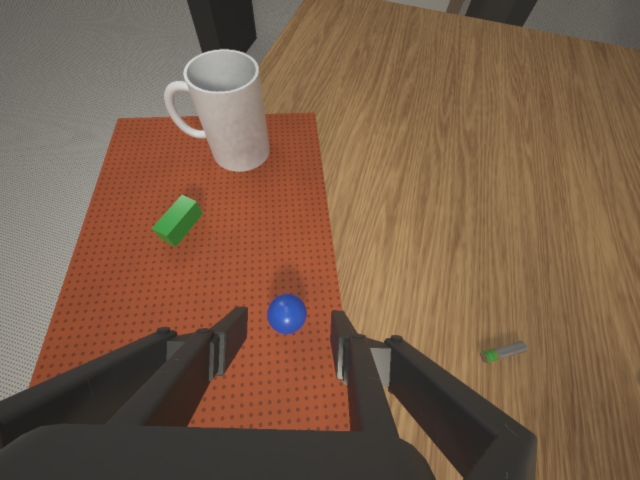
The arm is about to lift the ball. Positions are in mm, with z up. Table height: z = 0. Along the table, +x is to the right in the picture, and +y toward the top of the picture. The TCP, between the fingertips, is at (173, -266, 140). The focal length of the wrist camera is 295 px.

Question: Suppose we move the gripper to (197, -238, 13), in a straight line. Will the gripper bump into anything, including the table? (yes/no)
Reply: yes

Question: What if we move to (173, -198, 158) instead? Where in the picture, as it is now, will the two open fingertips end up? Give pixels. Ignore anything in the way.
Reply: (256, 198) and (331, 202)

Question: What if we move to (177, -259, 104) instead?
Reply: (264, 325) and (331, 327)

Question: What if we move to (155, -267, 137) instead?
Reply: (215, 326) and (297, 329)

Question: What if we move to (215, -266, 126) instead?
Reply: (324, 329) and (399, 332)
